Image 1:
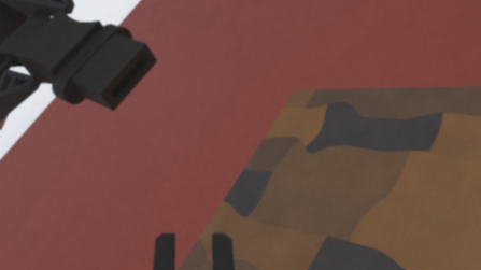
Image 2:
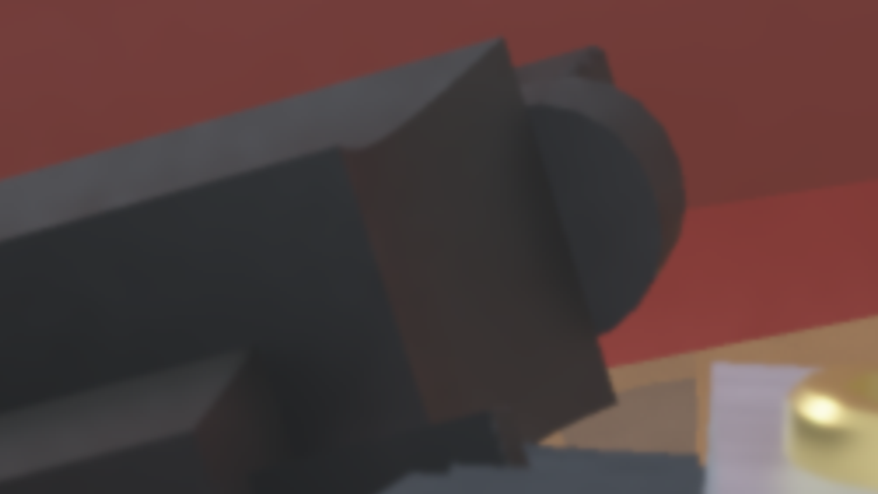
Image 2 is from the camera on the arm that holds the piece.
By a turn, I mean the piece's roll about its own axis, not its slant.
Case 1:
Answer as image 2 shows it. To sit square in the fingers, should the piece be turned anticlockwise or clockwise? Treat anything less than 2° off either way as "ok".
Clockwise
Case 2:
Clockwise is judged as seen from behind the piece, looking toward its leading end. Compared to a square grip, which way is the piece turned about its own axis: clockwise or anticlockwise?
Anticlockwise
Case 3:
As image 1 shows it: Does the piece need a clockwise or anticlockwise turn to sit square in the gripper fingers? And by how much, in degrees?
20° anticlockwise
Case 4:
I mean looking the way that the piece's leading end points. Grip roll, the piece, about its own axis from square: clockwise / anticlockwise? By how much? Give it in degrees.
20° anticlockwise
